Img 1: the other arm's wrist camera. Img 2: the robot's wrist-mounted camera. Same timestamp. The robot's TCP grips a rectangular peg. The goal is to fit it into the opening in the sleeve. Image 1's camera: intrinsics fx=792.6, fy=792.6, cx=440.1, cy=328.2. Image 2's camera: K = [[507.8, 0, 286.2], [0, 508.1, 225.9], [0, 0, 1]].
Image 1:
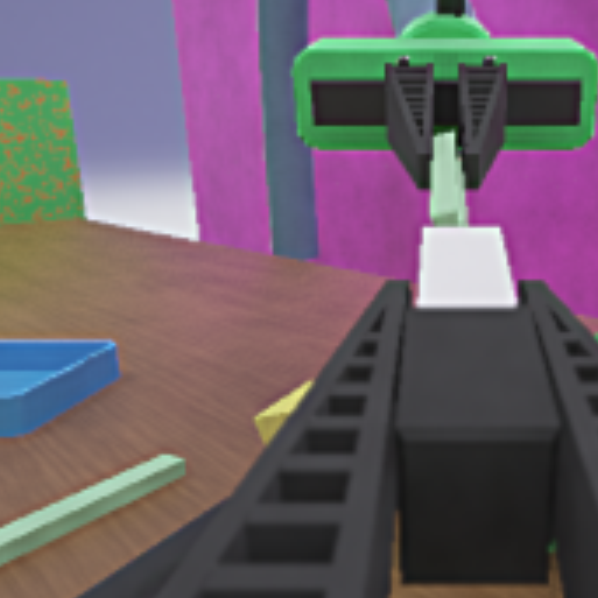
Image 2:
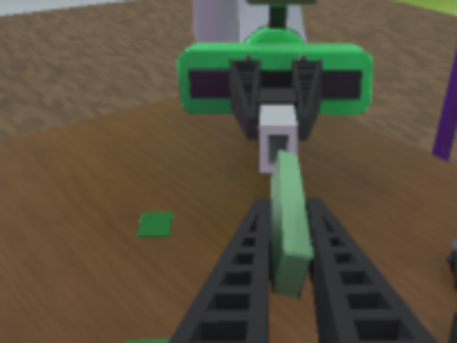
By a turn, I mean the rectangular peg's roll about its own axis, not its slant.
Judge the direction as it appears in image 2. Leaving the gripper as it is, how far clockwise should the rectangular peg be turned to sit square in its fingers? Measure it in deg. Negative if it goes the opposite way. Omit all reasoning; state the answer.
-15
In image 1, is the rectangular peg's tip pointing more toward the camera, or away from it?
Toward
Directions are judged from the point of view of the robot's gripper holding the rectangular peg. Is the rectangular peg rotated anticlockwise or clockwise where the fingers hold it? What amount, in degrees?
Clockwise, 15°
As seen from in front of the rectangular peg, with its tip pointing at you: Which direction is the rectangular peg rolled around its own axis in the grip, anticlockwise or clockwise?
Anticlockwise
